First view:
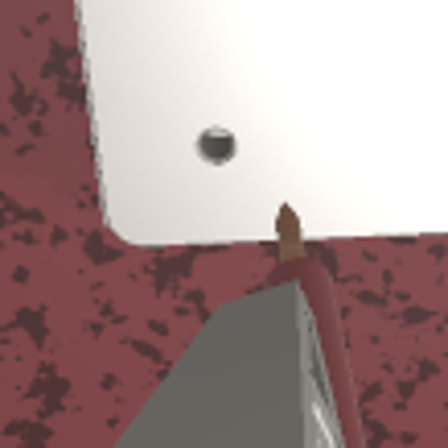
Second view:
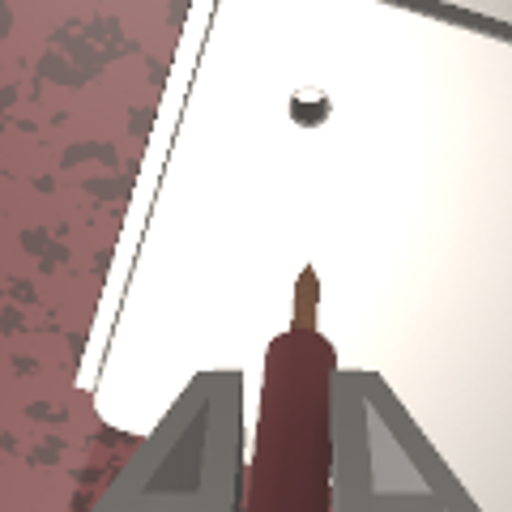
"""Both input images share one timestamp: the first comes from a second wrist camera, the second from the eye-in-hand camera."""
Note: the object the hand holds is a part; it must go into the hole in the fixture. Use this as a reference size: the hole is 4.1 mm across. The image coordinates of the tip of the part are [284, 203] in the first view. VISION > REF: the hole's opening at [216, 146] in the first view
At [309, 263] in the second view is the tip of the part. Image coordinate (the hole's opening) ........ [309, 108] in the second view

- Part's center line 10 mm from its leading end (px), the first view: [292, 252]
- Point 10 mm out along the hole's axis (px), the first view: [212, 183]
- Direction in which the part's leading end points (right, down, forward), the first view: [-0.09, -0.50, 0.86]
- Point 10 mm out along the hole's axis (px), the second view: [310, 143]
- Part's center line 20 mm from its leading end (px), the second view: [299, 378]
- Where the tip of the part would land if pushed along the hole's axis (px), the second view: [307, 179]
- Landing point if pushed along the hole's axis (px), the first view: [285, 123]

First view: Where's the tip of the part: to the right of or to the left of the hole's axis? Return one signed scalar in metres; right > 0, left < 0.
0.0082

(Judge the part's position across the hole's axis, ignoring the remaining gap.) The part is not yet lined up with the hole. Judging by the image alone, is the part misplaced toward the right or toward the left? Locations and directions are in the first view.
Toward the right

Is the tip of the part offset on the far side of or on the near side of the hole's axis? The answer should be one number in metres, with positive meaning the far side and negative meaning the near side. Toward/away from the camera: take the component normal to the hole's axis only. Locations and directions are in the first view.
-0.0037

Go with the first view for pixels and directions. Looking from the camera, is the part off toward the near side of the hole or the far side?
Near side

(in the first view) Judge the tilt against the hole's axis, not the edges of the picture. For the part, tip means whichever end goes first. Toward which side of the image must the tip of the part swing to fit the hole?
Right

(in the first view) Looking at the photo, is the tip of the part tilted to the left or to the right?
To the left.

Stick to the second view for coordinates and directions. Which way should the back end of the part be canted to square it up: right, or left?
It should be canted right.

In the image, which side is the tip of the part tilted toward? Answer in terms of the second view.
Right
